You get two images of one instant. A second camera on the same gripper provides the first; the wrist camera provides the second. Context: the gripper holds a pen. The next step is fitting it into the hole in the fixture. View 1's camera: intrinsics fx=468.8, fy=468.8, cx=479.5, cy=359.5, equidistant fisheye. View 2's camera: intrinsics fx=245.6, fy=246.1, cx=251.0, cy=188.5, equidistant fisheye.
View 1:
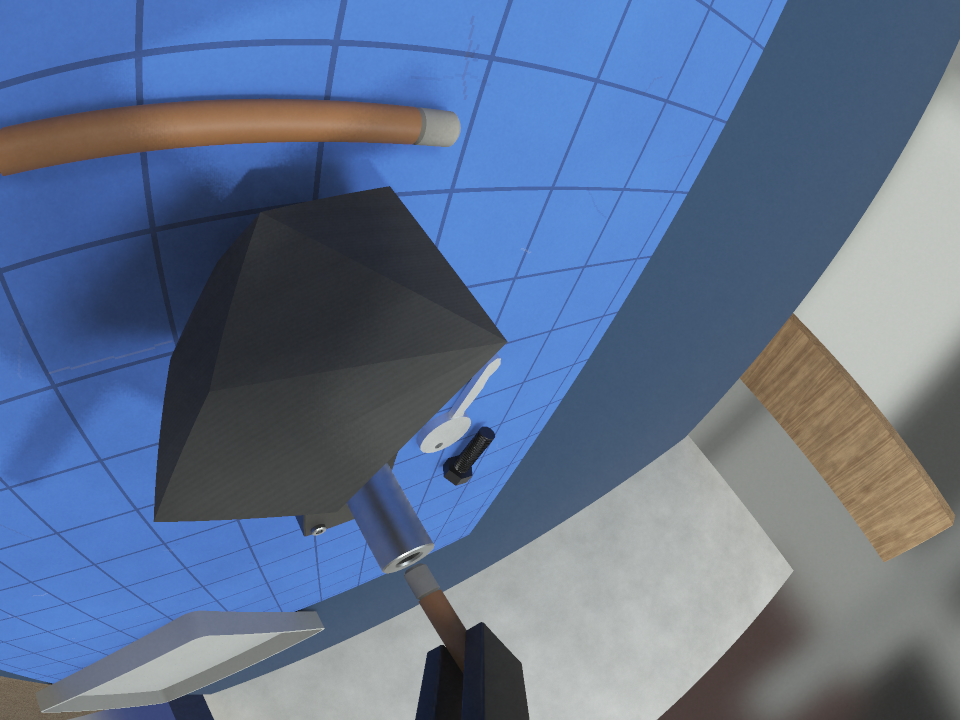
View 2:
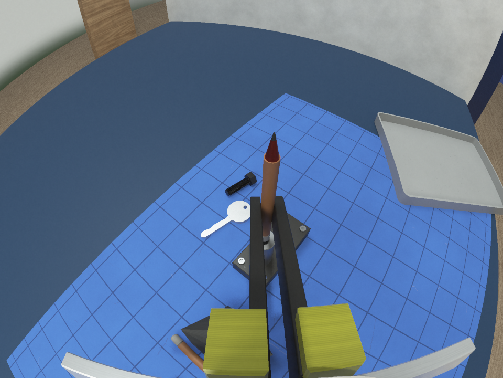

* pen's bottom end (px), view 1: (413, 567)
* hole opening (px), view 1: (409, 559)
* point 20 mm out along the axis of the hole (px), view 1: (445, 620)
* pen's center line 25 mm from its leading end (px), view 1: (459, 643)
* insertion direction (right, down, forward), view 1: [-0.52, -0.71, 0.47]
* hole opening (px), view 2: (263, 239)
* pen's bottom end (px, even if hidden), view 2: (264, 237)
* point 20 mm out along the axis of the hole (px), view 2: (265, 226)
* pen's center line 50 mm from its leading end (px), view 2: (268, 196)
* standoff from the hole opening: 2.6 mm
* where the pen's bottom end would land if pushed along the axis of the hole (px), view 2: (263, 239)
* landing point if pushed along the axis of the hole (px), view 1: (408, 560)
